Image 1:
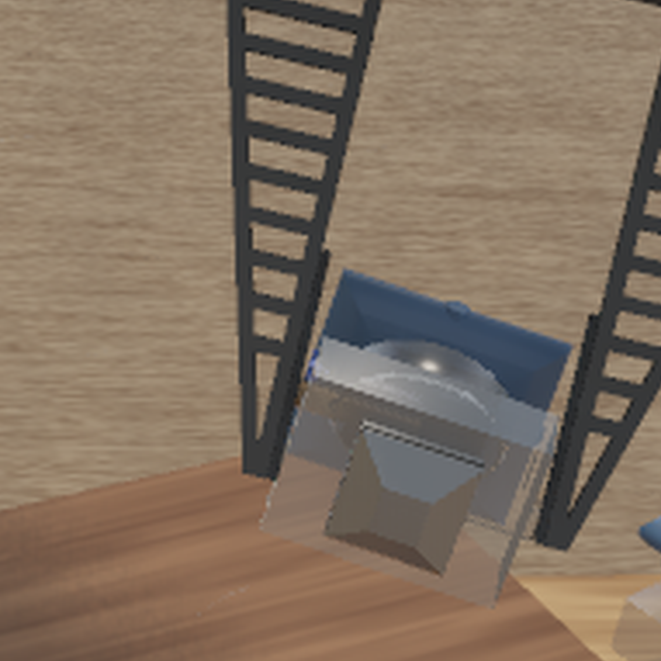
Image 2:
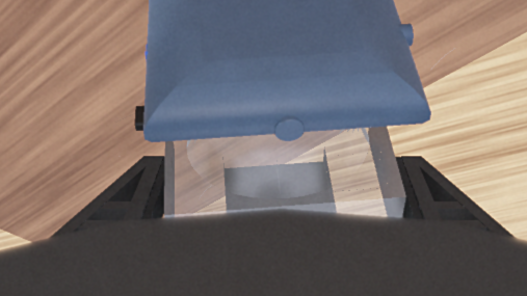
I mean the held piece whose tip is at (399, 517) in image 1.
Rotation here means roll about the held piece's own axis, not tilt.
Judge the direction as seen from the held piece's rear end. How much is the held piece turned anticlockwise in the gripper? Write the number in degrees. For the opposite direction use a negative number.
+6
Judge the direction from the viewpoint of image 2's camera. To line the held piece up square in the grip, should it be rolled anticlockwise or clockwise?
clockwise
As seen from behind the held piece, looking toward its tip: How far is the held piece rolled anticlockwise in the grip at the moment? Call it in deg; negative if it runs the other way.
+6
